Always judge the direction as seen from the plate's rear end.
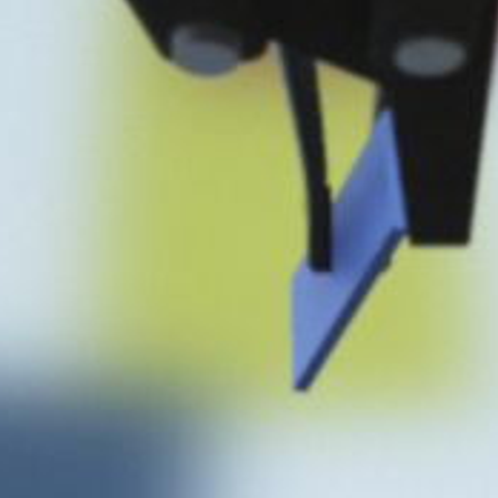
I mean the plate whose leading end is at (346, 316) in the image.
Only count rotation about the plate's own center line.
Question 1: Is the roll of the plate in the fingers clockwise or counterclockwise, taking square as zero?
counterclockwise
